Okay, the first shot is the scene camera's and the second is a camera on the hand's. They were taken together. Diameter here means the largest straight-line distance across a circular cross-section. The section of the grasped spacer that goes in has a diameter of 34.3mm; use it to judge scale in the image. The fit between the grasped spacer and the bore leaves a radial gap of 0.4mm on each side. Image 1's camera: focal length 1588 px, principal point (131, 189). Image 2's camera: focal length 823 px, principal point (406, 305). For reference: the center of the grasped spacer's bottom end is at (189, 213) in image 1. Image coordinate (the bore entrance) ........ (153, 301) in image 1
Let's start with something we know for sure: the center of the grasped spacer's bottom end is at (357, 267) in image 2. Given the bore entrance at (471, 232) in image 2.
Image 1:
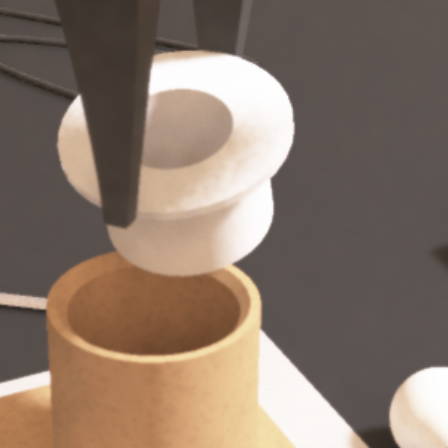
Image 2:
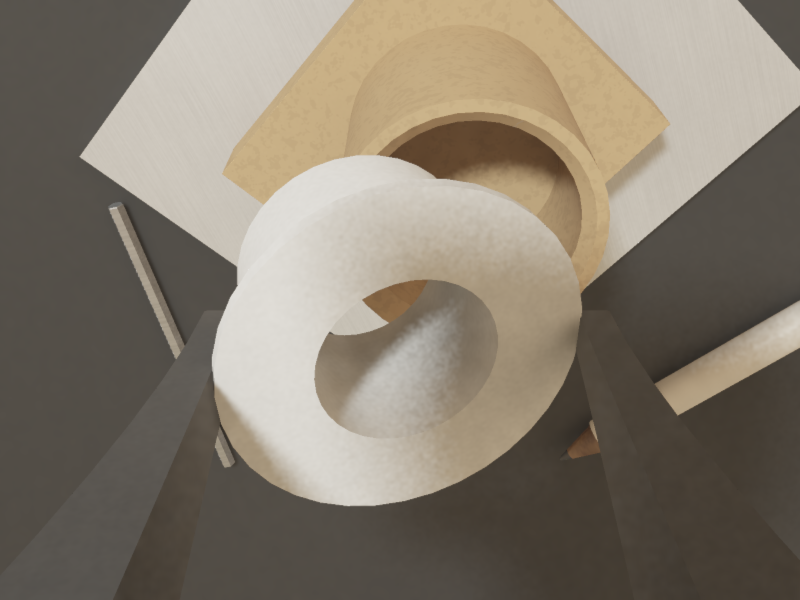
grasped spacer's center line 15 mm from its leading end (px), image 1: (180, 161)
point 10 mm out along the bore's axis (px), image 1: (152, 258)
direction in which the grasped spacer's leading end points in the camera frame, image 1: [0.15, 0.71, 0.69]
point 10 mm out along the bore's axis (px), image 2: (476, 264)
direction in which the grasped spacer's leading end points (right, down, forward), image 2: [-0.31, -0.52, 0.80]
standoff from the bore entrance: 11.4 mm
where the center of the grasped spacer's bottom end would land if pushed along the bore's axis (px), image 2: (360, 230)
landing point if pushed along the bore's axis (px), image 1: (189, 261)

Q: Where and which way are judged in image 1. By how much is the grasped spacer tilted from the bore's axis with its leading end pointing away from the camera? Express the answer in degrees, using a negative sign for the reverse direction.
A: 16

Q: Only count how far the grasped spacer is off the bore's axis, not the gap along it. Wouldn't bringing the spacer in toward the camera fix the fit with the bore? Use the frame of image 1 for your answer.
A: Yes

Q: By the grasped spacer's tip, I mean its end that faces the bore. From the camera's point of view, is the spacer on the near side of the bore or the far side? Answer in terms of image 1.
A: The far side.

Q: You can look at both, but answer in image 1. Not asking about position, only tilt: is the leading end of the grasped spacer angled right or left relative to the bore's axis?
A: right

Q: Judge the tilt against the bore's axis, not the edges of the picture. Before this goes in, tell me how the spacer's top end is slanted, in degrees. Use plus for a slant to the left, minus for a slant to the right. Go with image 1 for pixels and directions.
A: +7°

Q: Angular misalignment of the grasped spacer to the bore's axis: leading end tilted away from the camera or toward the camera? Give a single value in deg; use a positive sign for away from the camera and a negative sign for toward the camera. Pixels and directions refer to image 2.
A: 0
